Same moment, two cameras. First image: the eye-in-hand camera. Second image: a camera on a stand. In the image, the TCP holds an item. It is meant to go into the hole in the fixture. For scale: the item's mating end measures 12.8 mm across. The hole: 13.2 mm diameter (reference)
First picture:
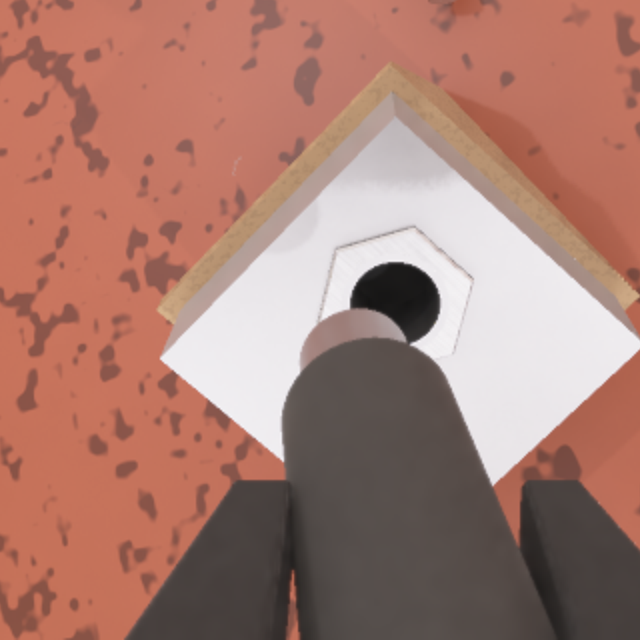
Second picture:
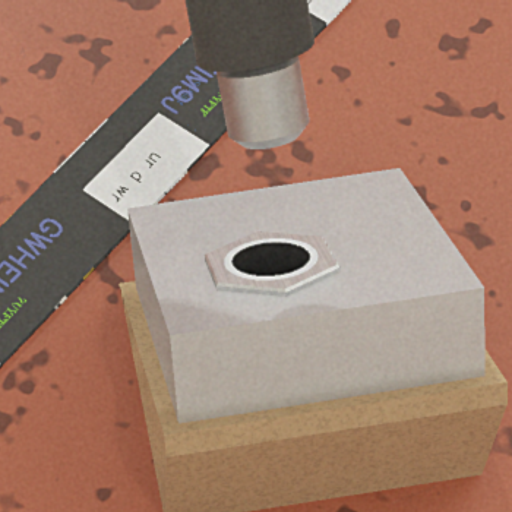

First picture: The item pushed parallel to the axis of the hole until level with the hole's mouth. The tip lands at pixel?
[354, 266]

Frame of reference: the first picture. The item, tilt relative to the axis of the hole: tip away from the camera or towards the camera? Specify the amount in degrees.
Towards, 0.5 degrees

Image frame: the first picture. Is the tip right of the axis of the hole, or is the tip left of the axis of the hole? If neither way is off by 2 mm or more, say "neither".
Left

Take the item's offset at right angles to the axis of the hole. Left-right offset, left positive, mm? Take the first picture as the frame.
5.7 mm

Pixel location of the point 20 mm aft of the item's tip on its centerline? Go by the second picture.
[248, 14]

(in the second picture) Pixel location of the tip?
[270, 139]

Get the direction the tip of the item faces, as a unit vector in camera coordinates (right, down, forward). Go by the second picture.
[0.21, 0.90, 0.39]

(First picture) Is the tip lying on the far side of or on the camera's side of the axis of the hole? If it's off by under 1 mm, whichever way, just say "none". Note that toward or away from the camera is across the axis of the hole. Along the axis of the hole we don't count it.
Camera's side

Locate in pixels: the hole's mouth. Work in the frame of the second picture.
[270, 259]

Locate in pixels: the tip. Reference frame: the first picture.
[352, 351]

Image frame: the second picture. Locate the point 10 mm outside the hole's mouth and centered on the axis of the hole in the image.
[267, 204]

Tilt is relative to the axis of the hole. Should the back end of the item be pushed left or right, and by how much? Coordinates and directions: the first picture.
Left, 7.7°

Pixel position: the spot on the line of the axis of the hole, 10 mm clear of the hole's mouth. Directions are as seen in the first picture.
[397, 337]

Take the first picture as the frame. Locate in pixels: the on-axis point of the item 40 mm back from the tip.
[416, 609]

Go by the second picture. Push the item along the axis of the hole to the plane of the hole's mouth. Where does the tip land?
[280, 280]

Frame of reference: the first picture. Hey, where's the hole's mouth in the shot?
[395, 304]

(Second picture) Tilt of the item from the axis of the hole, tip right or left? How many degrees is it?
Right, 6.0 degrees

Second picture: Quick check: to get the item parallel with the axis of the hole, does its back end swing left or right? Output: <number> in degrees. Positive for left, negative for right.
-6.0
